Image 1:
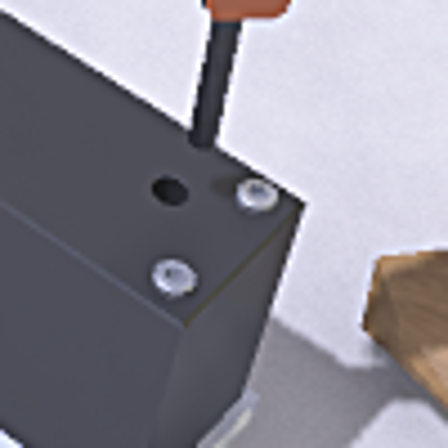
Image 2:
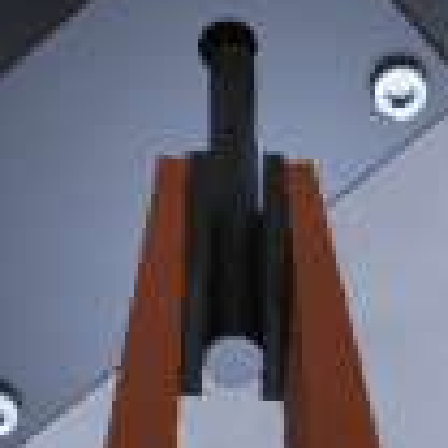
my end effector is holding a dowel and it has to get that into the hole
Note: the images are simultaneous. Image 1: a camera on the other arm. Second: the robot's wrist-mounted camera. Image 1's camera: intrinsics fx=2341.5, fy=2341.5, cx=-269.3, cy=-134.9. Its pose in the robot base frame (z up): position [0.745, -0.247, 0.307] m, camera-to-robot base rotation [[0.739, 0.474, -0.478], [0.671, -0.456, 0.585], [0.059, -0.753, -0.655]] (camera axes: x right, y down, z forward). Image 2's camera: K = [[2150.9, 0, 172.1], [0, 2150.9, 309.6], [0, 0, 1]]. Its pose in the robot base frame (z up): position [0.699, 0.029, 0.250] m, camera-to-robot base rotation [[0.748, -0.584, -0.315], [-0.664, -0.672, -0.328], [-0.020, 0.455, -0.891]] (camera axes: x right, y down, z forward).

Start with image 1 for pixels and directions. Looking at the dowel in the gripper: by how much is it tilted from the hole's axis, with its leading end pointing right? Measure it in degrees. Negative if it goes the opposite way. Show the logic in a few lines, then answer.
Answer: Leading end at [202, 139]
20 mm back along its center line: [223, 40]
If it were straight, that would be at [230, 40]
The difference has a component of 6.6 px left
At about 7.5 px/mm, that's 6.6 / 7.5 = 0.9 mm
Its tail end leans asin(0.9 / 20) = 3° that way, so its leading end points right
Answer: 3

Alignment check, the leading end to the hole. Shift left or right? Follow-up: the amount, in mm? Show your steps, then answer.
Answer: Leading end at [202, 139], hole at [170, 190]
Gap along the axis ≈ 11.3 mm
Pushed straight in, it lands at [187, 191]
Its miss has a component of 16.1 px right
Scale that way ≈ 7.05 px/mm
Offset = 16.1 / 7.05 = 2.3 mm
Answer: 2.3 mm left
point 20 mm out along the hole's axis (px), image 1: [196, 95]
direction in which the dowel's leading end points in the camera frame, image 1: [-0.01, 0.75, 0.66]
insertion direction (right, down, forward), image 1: [-0.06, 0.75, 0.66]
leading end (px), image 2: [232, 64]
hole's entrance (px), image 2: [228, 47]
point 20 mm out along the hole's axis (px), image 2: [228, 124]
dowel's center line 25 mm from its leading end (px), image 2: [232, 186]
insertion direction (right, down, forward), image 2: [0.02, -0.45, 0.89]
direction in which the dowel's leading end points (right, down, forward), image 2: [0.02, -0.50, 0.87]
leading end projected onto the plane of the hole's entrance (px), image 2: [231, 23]
